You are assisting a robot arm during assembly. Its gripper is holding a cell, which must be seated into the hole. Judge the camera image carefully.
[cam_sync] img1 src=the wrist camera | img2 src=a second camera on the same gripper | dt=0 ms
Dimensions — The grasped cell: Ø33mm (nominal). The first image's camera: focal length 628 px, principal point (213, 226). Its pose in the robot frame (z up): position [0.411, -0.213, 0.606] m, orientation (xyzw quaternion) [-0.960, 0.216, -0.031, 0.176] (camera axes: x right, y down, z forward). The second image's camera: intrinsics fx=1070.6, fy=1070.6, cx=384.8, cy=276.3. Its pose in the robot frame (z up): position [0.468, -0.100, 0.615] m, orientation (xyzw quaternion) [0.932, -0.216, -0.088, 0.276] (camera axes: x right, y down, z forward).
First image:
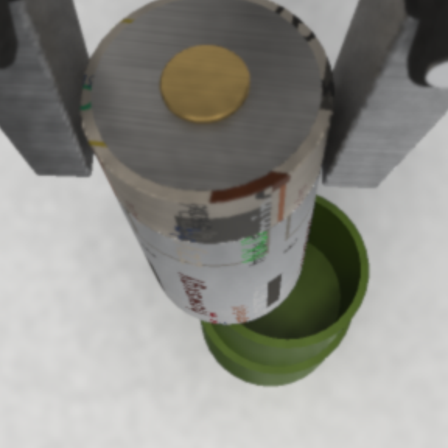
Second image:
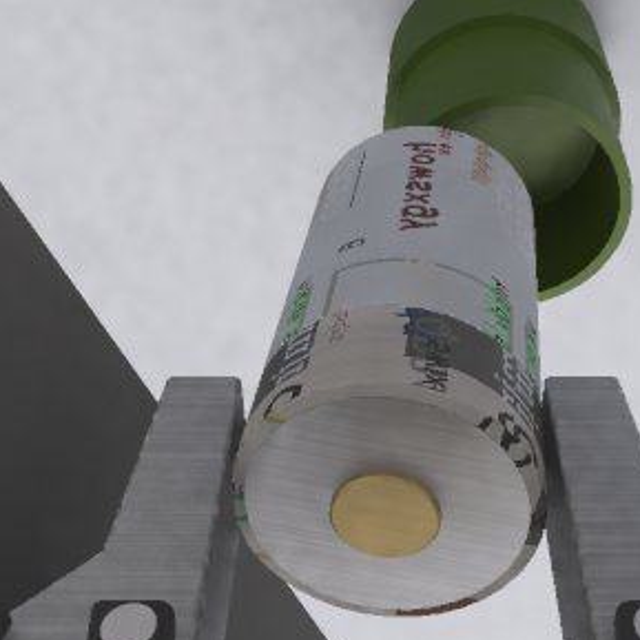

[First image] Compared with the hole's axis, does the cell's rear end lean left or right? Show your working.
Tip at (227, 250)
50 mm back along its center line: (211, 130)
If it were straight, that would be at (228, 140)
The difference has a component of 19.3 px left
At about 6.91 px/mm, that's 19.3 / 6.91 = 2.8 mm
Its rear end leans asin(2.8 / 50) = 3° that way, so its tip points right
Answer: Left
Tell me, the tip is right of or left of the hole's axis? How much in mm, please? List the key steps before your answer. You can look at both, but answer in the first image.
Tip at (227, 250), hole at (284, 264)
Gap along the axis ≈ 7.2 mm
Pushed straight in, it lands at (227, 260)
Its miss has a component of 57.7 px left
Scale that way ≈ 4.39 px/mm
Offset = 57.7 / 4.39 = 13.1 mm
Answer: Left, 13.1 mm
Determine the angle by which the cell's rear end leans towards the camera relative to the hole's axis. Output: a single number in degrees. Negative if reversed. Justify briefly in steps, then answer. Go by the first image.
If it were straight, the cell would be seen about 18° from end-on
It's seen about 20° from end-on
Its rear end leans 20 - 18 = 2° farther from the camera, so its tip points closer to the camera
Answer: -2
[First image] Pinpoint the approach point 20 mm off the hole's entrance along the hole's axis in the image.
(294, 234)
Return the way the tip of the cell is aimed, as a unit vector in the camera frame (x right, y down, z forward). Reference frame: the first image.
[0.07, 0.38, 0.92]
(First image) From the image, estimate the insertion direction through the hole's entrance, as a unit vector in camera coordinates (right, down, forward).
[0.02, 0.35, 0.94]
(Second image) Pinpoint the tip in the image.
(424, 225)
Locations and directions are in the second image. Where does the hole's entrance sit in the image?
(509, 206)
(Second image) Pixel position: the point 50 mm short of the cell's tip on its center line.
(395, 441)
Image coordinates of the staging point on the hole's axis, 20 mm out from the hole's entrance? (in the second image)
(516, 277)
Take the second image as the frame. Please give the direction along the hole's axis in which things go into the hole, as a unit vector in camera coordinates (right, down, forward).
[0.04, -0.55, 0.83]
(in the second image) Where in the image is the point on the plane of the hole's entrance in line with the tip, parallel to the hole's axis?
(425, 201)
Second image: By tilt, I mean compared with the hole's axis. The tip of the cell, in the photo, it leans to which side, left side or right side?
right
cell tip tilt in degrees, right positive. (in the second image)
3
